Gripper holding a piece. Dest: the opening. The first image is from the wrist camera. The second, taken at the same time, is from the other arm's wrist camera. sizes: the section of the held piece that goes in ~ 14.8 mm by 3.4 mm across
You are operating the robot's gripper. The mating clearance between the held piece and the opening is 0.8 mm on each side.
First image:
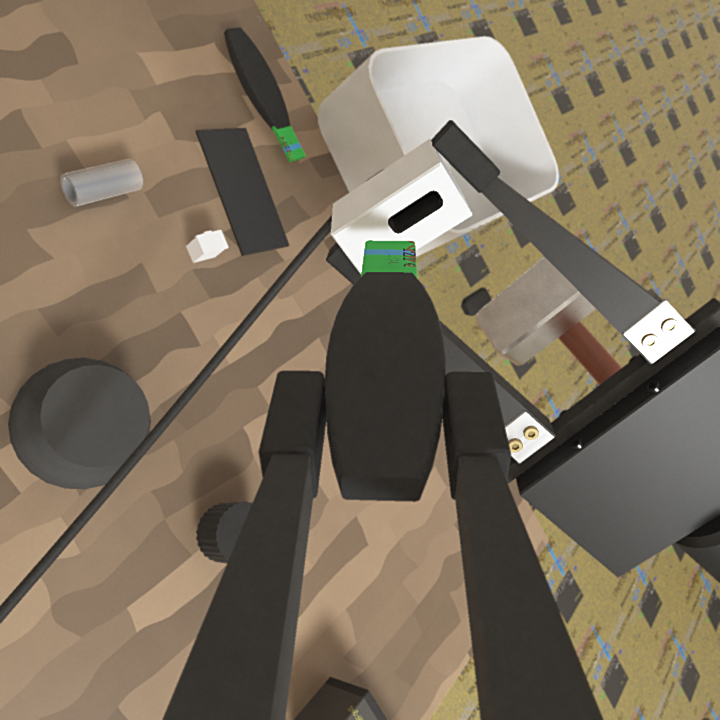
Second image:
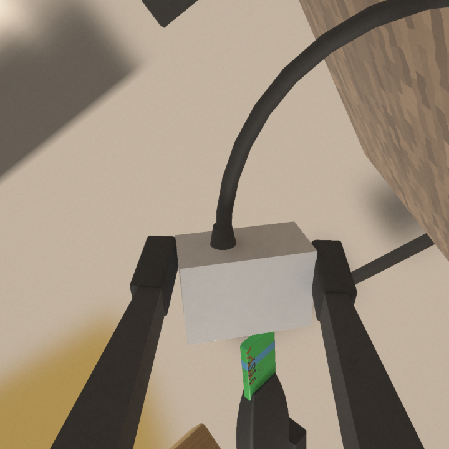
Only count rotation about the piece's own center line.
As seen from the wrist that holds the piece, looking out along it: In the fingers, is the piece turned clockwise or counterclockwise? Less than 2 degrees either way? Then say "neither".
neither
